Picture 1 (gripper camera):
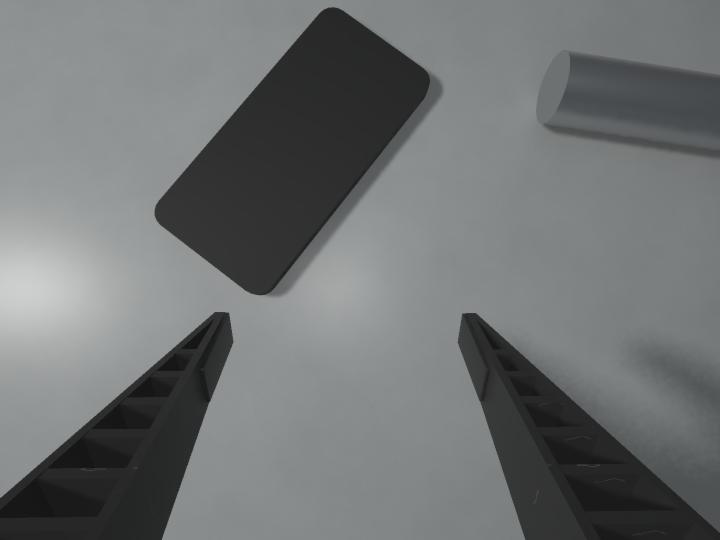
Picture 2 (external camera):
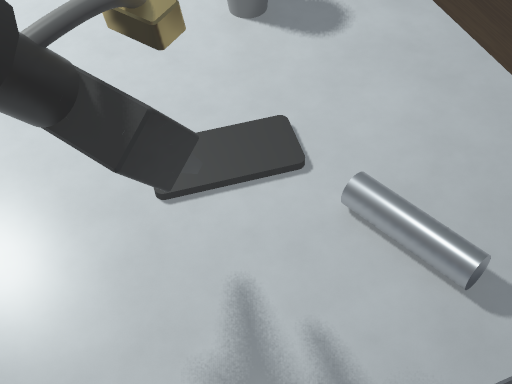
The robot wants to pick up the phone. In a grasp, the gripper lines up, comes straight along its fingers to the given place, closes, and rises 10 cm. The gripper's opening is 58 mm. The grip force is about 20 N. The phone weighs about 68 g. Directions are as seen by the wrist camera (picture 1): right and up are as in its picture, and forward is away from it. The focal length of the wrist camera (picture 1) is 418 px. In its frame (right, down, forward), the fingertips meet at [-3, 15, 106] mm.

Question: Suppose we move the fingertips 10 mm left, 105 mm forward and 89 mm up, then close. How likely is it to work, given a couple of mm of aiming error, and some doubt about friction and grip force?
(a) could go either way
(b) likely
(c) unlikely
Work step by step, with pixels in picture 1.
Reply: Open fingertips: [275, 121] and [390, 123]
Their height above the table: 7 mm
Way in: a finger hits the phone at [269, 132].
Answer: c
